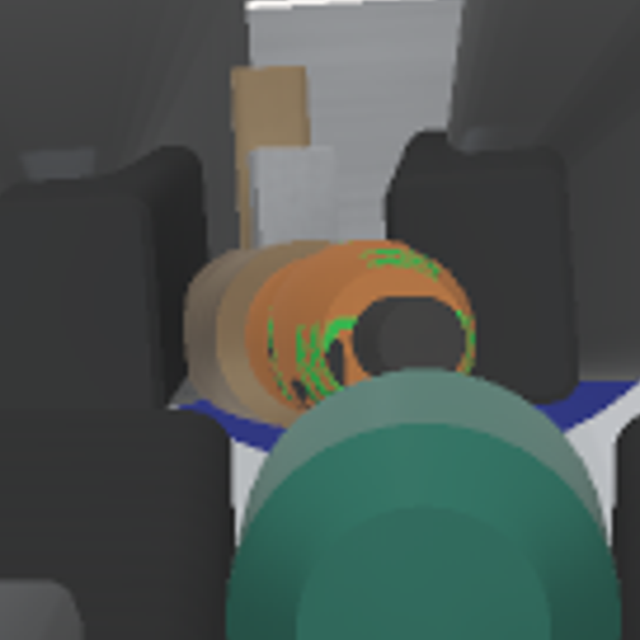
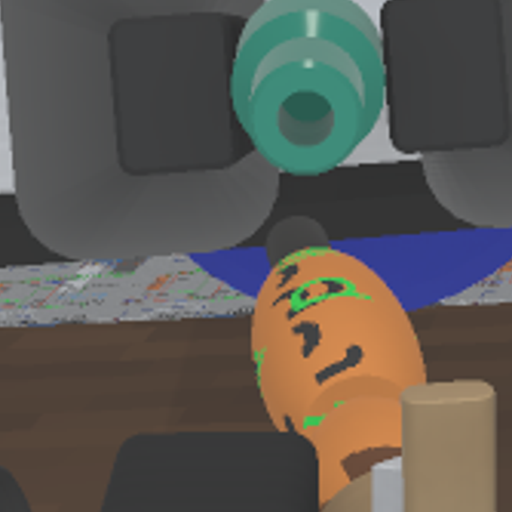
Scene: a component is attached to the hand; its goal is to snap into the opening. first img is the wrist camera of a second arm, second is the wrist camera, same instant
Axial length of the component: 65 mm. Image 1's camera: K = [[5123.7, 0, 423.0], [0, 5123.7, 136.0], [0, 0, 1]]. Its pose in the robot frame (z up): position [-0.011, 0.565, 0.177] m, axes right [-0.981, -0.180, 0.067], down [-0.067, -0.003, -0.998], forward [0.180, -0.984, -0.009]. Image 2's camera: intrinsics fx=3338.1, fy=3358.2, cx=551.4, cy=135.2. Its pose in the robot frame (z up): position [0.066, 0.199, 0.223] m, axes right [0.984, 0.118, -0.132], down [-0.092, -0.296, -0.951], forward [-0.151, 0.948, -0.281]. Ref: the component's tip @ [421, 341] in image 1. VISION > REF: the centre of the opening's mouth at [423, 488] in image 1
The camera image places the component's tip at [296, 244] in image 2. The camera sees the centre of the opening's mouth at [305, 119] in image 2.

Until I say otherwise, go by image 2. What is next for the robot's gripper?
Tilt the component's back end 8 degrees left and 7 degrees up in the image, pivoting on its tip. Then guide it straight in.
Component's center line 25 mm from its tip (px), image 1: [349, 337]
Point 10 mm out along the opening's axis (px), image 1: [423, 440]
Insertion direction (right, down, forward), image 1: [0.00, 0.09, -1.00]
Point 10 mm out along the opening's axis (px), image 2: [303, 149]
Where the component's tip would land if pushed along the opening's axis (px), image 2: [306, 120]
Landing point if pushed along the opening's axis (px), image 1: [421, 491]
